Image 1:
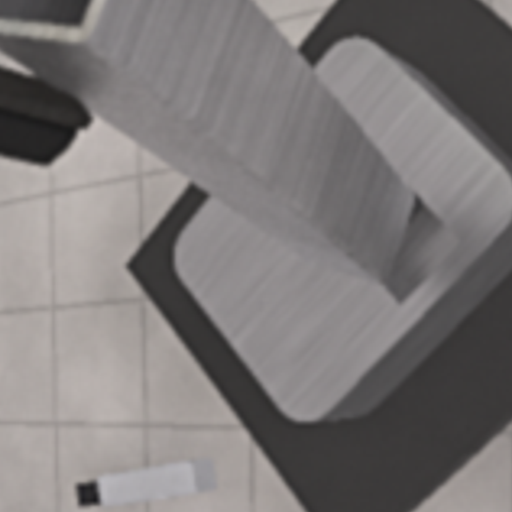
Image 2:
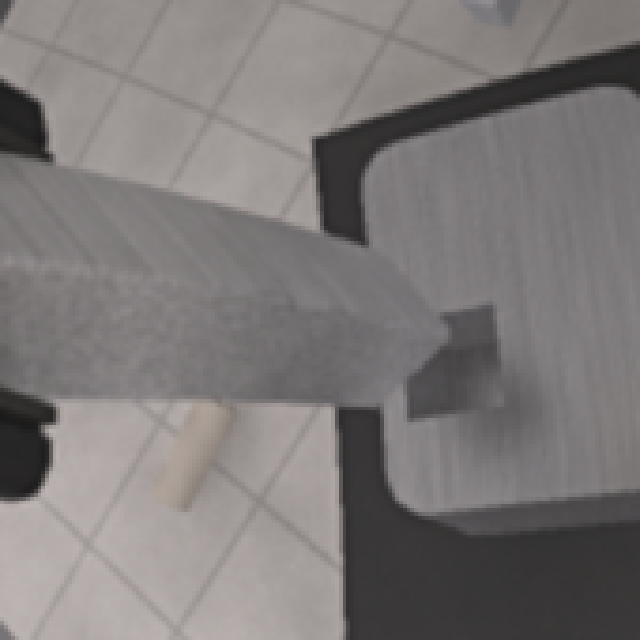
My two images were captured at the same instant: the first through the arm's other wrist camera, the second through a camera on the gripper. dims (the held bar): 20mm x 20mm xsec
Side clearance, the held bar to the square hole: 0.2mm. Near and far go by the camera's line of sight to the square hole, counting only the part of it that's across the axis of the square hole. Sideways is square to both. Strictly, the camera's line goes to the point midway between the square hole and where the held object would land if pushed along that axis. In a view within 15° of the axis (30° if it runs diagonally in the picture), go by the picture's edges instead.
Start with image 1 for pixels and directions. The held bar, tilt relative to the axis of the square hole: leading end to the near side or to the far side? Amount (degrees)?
Far side, 6°

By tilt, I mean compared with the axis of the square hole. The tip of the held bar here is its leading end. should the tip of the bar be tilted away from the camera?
no

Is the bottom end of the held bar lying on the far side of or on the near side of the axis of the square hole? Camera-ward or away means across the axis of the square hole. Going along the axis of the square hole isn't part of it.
Near side

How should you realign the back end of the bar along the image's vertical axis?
Tilt it down

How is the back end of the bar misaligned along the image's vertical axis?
Tilted up

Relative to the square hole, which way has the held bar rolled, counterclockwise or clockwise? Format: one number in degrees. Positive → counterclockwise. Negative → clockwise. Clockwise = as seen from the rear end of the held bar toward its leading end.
30

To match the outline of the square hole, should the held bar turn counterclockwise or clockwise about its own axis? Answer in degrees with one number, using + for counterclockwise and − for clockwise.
-30
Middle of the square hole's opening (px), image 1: (402, 242)
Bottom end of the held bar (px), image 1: (356, 226)
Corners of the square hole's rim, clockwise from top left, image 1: (402, 179), (460, 241), (400, 305), (346, 243)
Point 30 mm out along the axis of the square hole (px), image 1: (340, 226)
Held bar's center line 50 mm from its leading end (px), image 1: (257, 133)
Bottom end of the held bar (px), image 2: (377, 329)
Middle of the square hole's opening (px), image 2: (450, 362)
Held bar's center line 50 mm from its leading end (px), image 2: (218, 302)
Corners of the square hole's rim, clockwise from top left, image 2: (399, 323), (493, 303), (504, 405), (407, 421)
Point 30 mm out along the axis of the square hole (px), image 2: (377, 313)
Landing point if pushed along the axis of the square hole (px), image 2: (444, 372)
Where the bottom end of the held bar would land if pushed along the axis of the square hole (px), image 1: (411, 241)
